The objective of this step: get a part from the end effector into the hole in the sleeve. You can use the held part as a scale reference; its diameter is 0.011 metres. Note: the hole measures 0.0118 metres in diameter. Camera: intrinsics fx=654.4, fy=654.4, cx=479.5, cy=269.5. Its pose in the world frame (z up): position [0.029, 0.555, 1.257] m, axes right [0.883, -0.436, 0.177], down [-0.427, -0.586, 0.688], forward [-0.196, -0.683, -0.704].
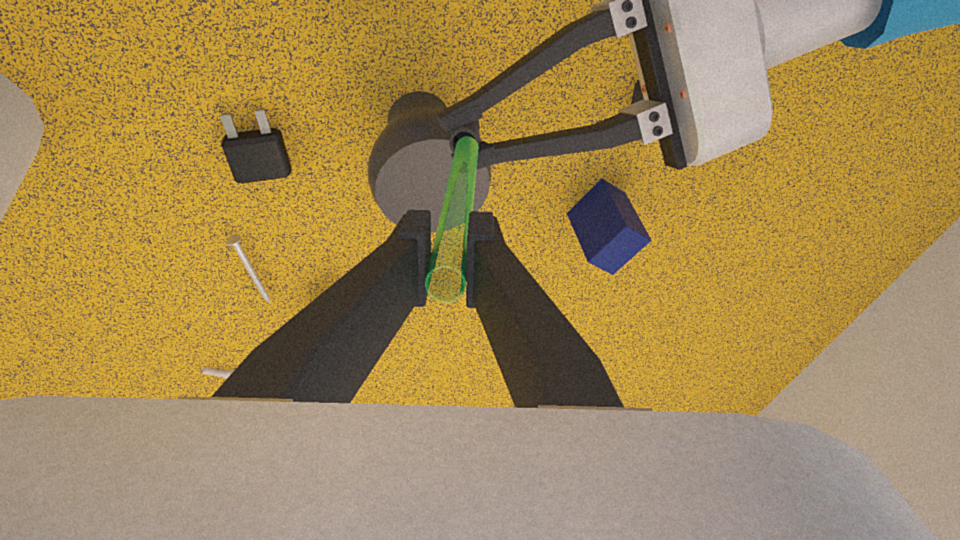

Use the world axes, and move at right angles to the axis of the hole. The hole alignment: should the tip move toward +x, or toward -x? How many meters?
-x, 0.0016 m
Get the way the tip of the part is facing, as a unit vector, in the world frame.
[0.01, -0.40, -0.92]
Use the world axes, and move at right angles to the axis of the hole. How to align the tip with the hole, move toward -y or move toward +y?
+y
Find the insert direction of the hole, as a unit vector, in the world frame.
[0.00, -0.40, -0.92]
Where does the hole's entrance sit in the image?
x=464, y=143
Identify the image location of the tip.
x=467, y=147
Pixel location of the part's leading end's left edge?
x=455, y=147
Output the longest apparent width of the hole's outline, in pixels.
23 px
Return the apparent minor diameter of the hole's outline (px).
23 px
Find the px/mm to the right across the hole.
2.0
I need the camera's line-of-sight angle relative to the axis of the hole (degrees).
13 degrees
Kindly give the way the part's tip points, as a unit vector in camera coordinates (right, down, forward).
[0.02, -0.40, 0.92]
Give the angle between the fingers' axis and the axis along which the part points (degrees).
1 degree
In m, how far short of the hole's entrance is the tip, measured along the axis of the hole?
Hard to tell from nearly end-on: probably 0.0000 to 0.0290 m. A look from the side would settle it.
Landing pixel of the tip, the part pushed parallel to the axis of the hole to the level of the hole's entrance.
x=467, y=143
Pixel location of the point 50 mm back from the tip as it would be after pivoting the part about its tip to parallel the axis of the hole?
x=463, y=174
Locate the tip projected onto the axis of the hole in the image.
x=463, y=147
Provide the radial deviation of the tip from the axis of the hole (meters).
0.0019 m
